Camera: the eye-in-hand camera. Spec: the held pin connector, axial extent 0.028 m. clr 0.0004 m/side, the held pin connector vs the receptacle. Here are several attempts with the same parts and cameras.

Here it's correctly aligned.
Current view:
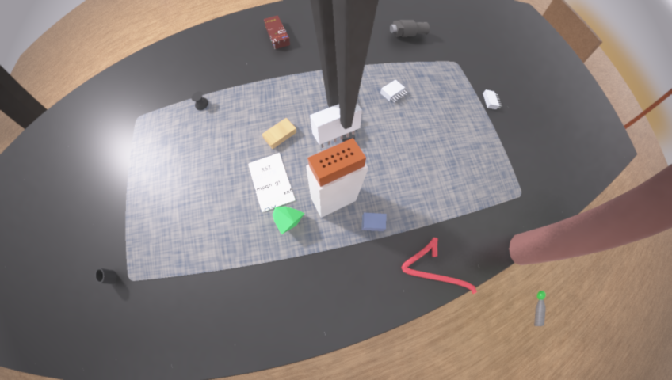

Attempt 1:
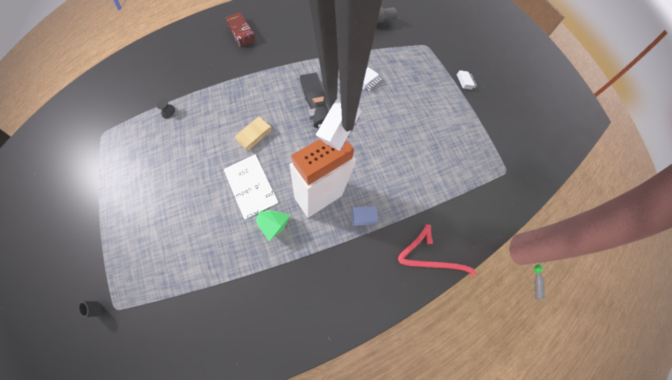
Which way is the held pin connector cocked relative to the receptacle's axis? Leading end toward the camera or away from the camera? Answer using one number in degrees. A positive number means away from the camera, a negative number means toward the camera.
16
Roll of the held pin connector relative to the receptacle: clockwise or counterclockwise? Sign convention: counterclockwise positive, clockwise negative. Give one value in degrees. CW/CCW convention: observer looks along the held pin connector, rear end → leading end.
22
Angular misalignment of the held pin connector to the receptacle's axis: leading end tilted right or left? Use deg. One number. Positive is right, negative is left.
21
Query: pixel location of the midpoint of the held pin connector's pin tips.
(347, 132)

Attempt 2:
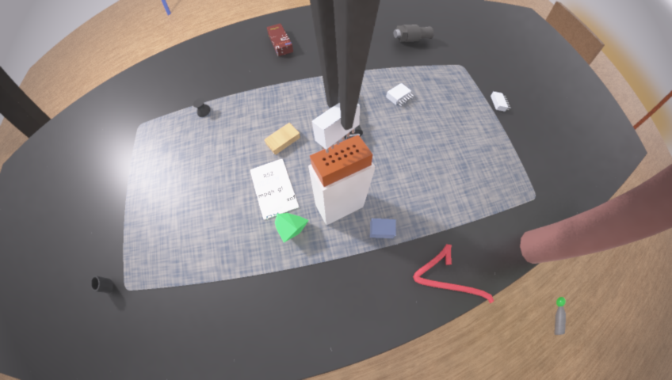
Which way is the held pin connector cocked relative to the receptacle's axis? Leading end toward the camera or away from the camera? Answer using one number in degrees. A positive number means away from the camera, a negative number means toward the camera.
0
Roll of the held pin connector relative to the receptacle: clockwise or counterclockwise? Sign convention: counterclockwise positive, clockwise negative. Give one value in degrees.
16
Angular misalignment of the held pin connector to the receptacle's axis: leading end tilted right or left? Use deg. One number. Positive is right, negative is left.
0
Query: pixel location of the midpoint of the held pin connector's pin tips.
(338, 139)

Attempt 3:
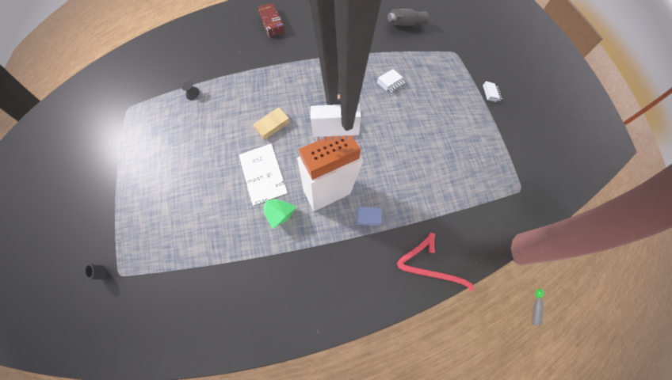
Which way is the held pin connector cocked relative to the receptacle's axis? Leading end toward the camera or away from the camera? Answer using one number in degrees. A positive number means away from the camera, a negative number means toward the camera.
-2
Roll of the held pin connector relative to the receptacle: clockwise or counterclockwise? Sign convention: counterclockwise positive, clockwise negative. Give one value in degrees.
-25
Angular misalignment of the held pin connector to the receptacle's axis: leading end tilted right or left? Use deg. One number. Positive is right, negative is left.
1
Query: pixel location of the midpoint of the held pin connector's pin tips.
(335, 136)

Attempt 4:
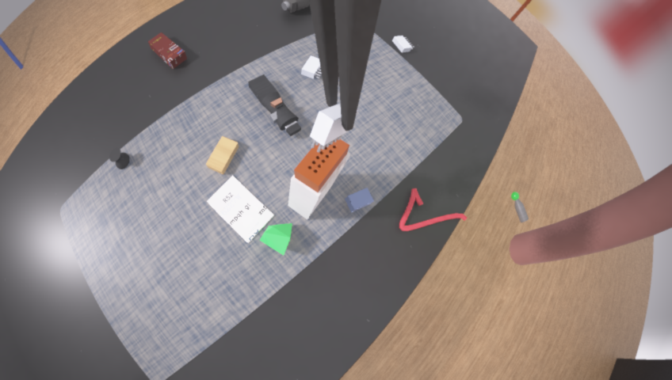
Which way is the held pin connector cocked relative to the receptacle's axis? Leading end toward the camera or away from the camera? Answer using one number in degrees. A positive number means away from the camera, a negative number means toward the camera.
-24
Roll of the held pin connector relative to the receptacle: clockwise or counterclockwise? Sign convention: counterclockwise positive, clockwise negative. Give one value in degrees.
-6
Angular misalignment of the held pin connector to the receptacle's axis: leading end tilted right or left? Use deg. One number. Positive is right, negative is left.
-12
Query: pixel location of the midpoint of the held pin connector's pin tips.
(326, 142)

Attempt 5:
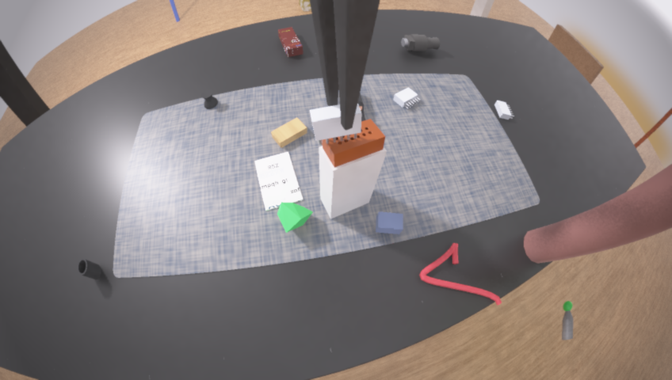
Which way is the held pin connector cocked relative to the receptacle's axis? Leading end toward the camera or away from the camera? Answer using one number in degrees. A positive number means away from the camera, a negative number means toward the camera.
6
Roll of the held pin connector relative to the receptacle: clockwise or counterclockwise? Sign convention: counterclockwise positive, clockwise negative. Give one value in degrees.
-14
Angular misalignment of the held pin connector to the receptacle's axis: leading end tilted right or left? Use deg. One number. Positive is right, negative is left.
2
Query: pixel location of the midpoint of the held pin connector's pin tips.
(337, 138)

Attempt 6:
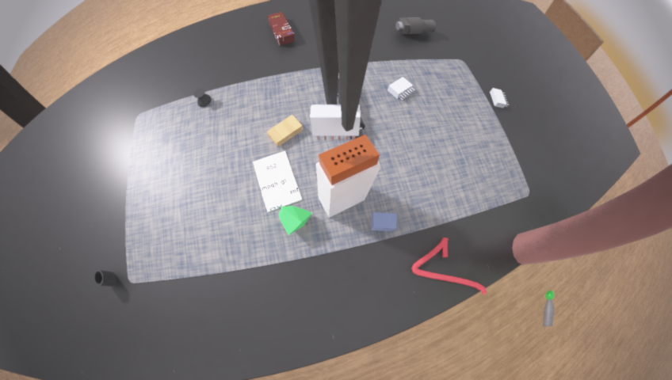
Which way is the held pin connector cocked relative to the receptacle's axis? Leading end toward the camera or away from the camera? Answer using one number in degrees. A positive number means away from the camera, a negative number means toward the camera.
-1
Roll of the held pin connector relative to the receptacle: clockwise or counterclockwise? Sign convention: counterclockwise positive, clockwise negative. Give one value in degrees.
-28
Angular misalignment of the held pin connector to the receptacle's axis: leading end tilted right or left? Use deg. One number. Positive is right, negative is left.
0
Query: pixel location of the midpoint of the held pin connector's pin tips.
(335, 136)

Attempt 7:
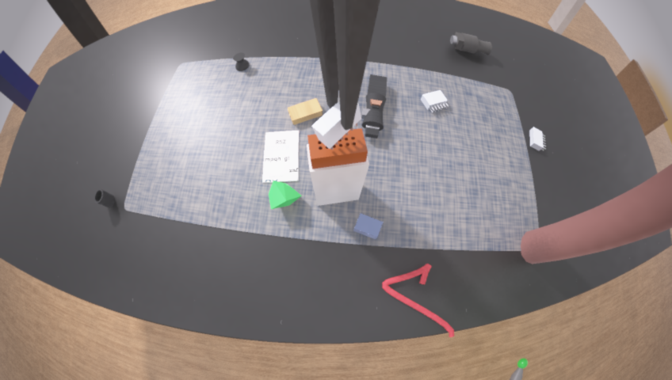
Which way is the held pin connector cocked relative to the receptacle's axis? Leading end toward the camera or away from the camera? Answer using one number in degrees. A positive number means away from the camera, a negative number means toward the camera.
9
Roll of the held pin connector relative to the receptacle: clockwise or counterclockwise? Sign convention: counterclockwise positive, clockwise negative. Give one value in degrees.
34
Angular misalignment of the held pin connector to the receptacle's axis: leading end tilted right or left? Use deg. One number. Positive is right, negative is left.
10
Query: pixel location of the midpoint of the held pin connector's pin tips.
(342, 134)
